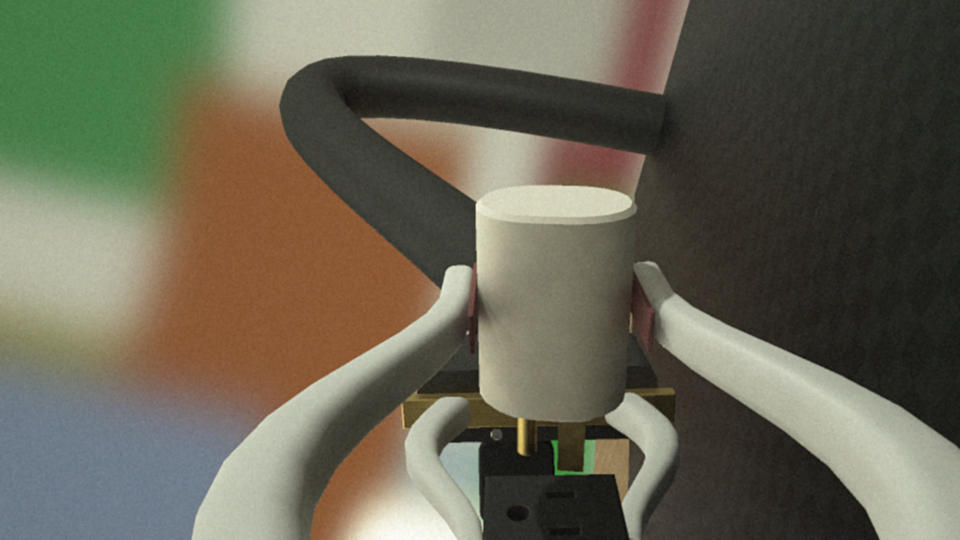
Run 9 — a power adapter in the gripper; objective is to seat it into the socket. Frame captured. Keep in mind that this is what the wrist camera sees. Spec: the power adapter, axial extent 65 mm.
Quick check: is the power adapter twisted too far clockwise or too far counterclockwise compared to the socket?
clockwise

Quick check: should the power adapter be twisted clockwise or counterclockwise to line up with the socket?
counterclockwise

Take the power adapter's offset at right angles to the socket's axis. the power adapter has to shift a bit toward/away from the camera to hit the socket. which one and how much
toward, 7.7 mm

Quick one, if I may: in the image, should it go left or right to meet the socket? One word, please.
left

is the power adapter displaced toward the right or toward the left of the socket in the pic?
toward the right

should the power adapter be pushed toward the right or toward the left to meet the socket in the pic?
toward the left

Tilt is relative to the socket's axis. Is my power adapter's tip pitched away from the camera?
No.

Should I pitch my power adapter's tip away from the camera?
Yes.

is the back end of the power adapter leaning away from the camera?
yes
